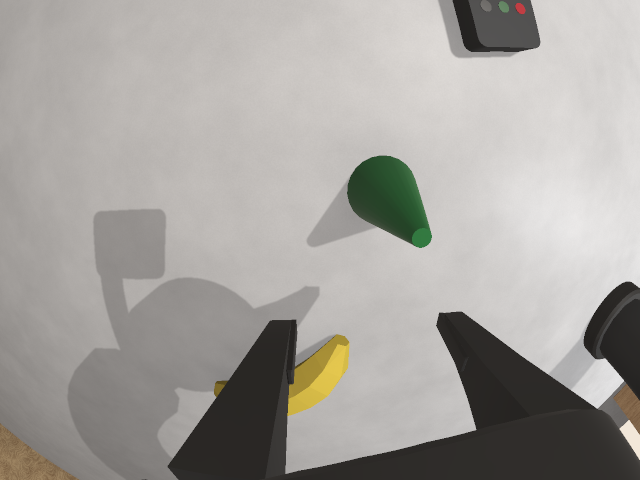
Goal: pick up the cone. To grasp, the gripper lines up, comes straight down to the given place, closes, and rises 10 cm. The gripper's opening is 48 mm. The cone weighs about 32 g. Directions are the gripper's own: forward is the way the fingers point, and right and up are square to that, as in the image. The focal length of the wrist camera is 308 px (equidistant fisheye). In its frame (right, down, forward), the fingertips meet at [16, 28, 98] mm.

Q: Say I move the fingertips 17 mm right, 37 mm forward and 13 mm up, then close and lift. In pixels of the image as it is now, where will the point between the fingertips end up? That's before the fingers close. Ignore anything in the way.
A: [396, 241]

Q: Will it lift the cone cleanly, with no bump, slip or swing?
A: No
